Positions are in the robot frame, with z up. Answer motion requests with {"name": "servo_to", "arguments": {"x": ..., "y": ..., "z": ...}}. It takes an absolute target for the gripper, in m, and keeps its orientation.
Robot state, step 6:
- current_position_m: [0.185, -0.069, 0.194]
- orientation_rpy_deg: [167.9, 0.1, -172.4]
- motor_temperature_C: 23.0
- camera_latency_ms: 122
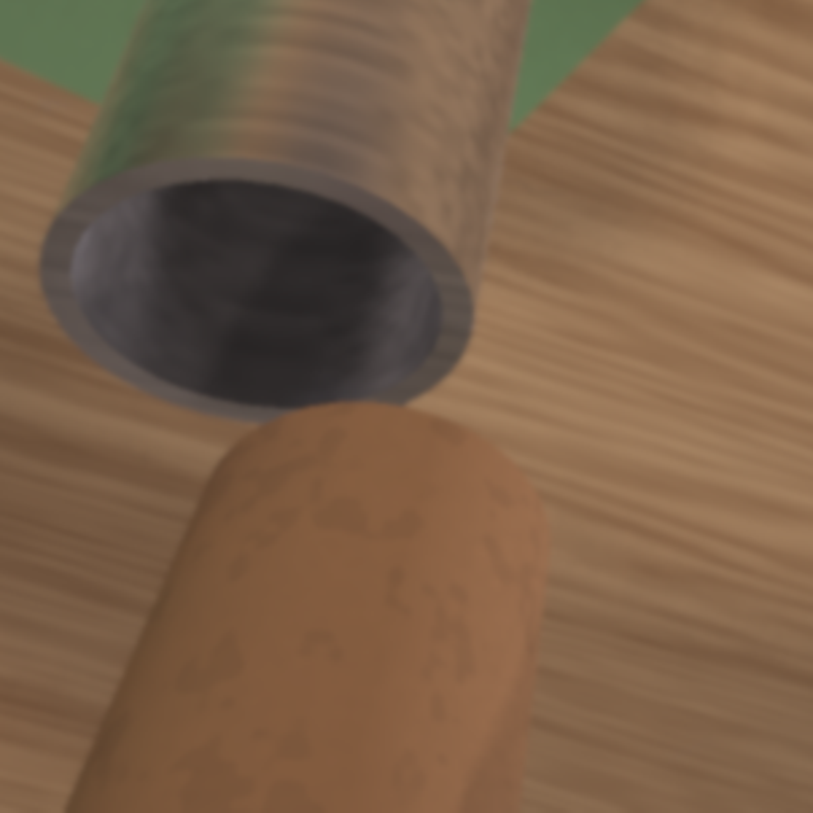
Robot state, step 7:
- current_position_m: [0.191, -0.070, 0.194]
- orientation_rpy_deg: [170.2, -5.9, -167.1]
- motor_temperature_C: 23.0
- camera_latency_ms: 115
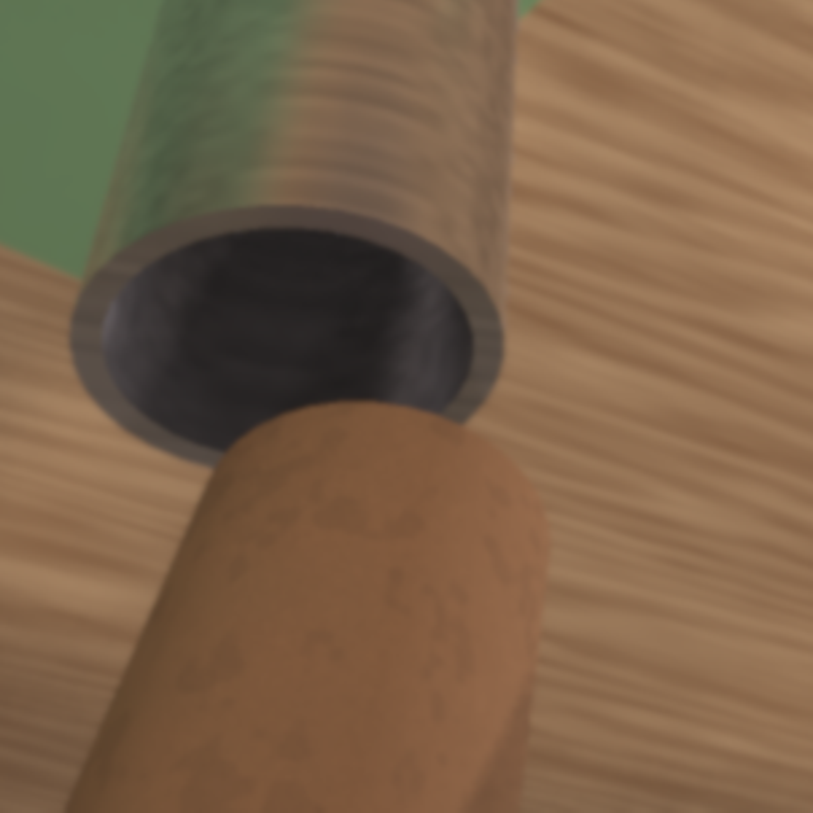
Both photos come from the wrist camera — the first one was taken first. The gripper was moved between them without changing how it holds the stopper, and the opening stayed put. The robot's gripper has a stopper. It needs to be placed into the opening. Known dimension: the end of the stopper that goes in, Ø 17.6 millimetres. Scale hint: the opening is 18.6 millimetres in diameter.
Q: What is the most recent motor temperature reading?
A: 23.0 C

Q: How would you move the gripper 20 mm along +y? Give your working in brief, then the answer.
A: Now at [0.191, -0.070, 0.194]
Move by [0.000, 0.020, 0.000]
x: 0.191 + 0.000 = 0.191
y: -0.070 + 0.020 = -0.050
z: 0.194 + 0.000 = 0.194
Final answer: {"name": "servo_to", "arguments": {"x": 0.191, "y": -0.050, "z": 0.194}}
